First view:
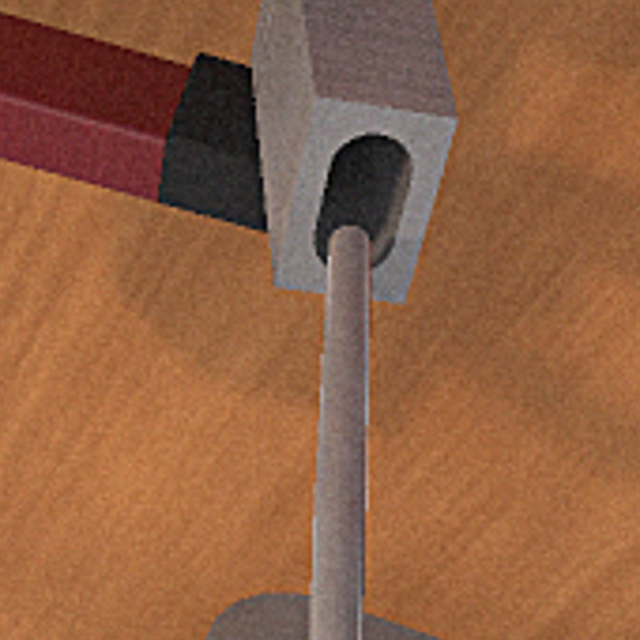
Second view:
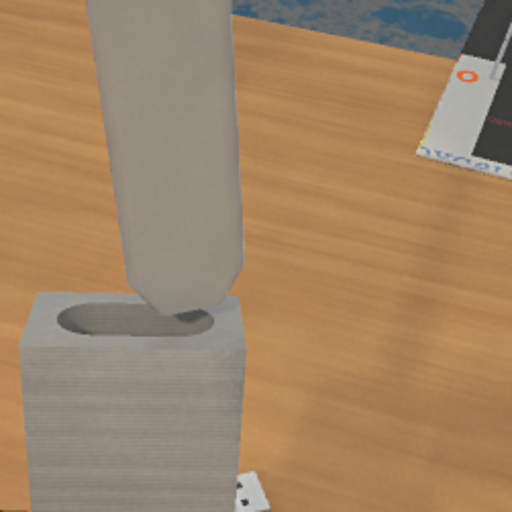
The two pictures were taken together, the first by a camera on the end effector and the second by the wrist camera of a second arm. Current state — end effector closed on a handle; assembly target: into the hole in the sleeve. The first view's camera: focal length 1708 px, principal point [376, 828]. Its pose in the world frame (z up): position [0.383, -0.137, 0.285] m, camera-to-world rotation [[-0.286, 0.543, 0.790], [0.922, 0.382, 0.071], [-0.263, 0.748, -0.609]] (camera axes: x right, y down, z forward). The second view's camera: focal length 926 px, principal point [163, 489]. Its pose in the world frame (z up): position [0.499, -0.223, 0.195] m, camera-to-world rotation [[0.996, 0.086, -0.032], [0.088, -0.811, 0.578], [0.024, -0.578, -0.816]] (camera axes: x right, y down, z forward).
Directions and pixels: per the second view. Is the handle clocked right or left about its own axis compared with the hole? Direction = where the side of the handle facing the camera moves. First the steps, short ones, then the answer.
Across its leading end, its midline runs from [155, 311] to [223, 297]
Matched to the hole, that would run from [154, 307] to [224, 301]
So it's rolled about 12° right
Answer: right
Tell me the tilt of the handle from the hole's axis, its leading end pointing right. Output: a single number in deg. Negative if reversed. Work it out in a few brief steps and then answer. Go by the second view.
Leading end at [189, 304]
20 mm back along its center line: [170, 116]
If it were straight, that would be at [196, 106]
The difference has a component of 26.0 px left
At about 10.59 px/mm, that's 26.0 / 10.59 = 2.5 mm
Its tail end leans asin(2.5 / 20) = 7° that way, so its leading end points right
Answer: +7
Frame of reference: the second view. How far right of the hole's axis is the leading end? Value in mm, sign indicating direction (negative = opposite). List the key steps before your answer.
Leading end at [189, 304], hole at [135, 319]
Gap along the axis ≈ 1.9 mm
Pushed straight in, it lands at [189, 321]
Its miss has a component of 53.6 px right
Scale that way ≈ 9.2 px/mm
Offset = 53.6 / 9.2 = 5.8 mm
Answer: +5.8
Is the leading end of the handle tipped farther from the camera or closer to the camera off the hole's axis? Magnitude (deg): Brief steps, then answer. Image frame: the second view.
If it were straight, the handle would be seen about 68° from end-on
It's seen about 60° from end-on
Its tail end leans 68 - 60 = 8° closer to the camera, so its leading end points farther from the camera
Answer: farther, 8°
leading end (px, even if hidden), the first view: [350, 262]
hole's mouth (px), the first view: [362, 206]
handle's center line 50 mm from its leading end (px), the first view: [339, 541]
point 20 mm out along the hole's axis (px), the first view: [381, 327]
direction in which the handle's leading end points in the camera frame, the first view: [0.01, -0.72, 0.69]
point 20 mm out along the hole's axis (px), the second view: [135, 125]
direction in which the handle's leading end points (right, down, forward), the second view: [0.11, 0.75, 0.66]
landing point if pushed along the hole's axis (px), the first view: [349, 252]
